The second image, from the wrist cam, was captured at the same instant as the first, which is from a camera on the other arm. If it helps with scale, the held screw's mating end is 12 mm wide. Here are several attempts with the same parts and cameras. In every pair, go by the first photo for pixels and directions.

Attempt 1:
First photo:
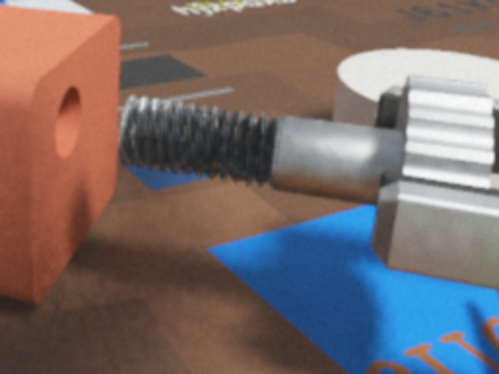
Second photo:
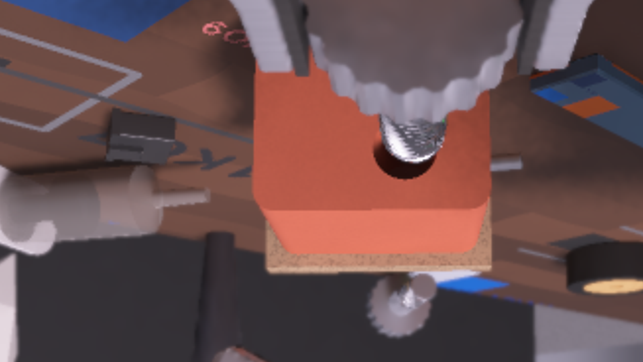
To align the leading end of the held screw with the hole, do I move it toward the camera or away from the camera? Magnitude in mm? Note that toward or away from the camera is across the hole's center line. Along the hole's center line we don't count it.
Away, 1.7 mm
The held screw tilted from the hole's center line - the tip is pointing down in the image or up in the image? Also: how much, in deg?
0°
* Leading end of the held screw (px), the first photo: [126, 130]
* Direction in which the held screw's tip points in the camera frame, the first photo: [-0.94, -0.11, 0.31]
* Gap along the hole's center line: 10.7 mm

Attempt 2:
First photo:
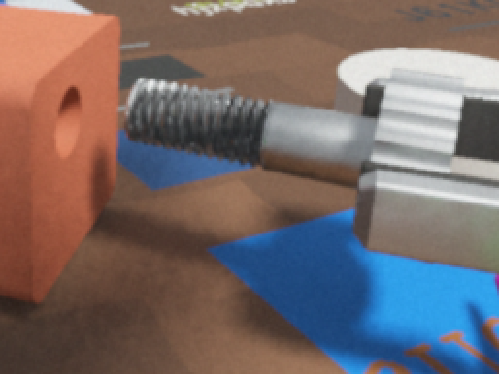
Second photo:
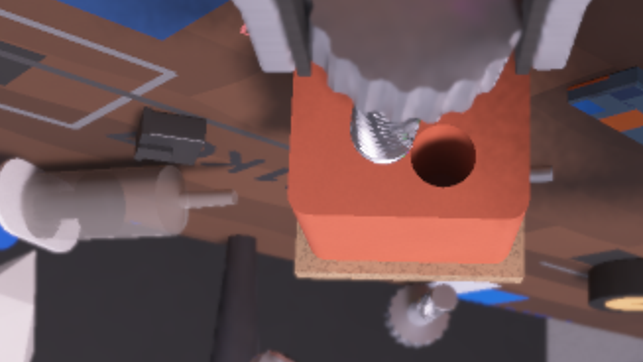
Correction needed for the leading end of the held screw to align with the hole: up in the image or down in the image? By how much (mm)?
Down, 3.7 mm
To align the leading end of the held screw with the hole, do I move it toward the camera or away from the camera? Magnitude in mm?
Toward, 10.7 mm
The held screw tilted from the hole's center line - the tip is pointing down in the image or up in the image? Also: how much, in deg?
Up, 3°
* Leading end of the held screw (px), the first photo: [136, 109]
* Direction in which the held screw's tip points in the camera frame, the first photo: [-0.90, -0.15, 0.42]
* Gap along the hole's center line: 8.7 mm
